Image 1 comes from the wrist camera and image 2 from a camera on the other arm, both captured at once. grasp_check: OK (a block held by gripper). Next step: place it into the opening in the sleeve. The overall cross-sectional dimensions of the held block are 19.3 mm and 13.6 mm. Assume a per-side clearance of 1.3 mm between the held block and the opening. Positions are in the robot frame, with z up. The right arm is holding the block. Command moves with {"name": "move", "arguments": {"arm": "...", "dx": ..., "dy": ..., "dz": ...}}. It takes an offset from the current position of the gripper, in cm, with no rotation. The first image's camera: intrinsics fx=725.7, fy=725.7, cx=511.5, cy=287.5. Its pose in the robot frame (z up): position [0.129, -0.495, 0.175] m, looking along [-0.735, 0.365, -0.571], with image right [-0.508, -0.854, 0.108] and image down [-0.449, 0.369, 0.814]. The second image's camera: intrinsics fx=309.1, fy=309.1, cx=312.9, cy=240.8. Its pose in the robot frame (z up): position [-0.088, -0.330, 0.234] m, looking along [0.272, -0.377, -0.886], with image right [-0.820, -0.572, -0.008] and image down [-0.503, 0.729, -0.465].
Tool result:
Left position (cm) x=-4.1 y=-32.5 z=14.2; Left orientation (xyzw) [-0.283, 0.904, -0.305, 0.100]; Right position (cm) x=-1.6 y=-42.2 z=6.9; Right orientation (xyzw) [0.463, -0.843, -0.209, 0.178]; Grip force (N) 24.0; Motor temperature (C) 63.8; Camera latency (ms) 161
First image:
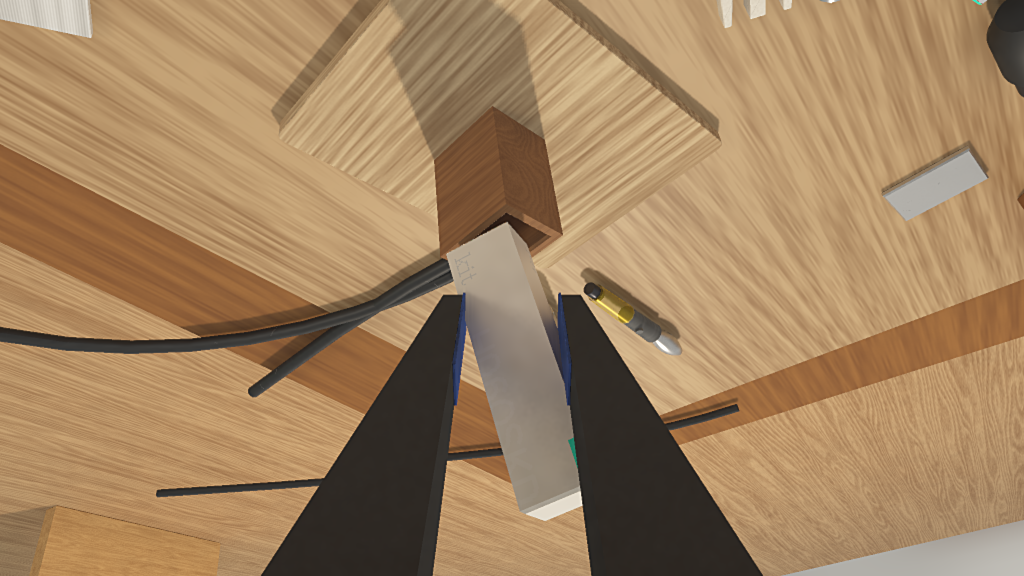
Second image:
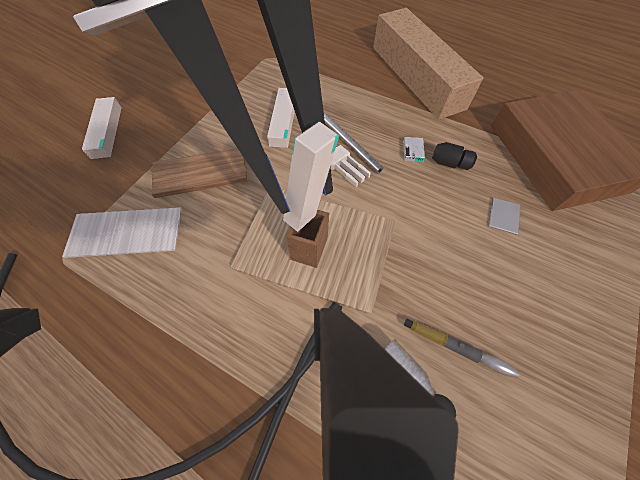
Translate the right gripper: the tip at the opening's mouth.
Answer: {"name": "move", "arguments": {"arm": "right", "dx": -0.7, "dy": -0.1, "dz": -0.4}}
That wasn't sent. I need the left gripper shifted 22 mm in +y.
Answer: {"name": "move", "arguments": {"arm": "left", "dx": 0.0, "dy": 2.2, "dz": 0.0}}
